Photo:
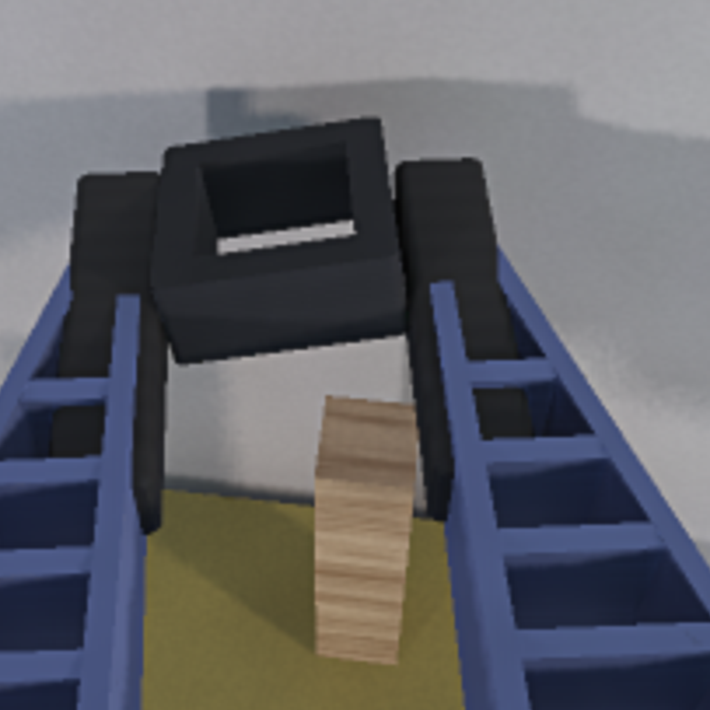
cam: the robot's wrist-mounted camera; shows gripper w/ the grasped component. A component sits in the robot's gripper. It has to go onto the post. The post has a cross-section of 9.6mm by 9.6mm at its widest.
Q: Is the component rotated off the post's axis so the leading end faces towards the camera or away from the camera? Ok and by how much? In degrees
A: 9° towards

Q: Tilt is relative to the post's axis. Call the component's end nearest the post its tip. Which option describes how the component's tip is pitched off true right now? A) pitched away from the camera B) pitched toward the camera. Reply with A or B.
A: B

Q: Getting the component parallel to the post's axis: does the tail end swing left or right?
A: Right

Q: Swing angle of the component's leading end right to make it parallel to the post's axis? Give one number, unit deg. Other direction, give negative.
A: -8

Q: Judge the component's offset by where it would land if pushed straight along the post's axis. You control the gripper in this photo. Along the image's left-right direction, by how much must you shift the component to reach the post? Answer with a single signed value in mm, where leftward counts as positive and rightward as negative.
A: -7 mm

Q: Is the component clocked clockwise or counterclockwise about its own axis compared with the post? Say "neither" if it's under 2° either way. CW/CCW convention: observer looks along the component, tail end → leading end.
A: Counterclockwise

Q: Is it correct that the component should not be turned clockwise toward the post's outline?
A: No

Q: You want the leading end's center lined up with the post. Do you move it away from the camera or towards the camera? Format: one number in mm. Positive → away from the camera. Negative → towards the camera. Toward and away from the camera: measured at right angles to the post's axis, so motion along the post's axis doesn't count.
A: 0

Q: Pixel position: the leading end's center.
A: (289, 275)

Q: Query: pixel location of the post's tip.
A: (368, 440)

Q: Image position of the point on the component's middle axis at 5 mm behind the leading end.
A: (279, 229)

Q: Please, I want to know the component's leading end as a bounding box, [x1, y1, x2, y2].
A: [173, 193, 411, 369]

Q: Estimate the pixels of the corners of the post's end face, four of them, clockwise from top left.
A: (326, 395), (421, 405), (414, 489), (313, 477)

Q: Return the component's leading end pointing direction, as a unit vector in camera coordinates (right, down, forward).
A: [0.16, 0.77, 0.62]

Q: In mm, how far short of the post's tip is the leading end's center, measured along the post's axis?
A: 25 mm

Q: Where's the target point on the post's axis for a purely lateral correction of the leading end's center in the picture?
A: (376, 278)
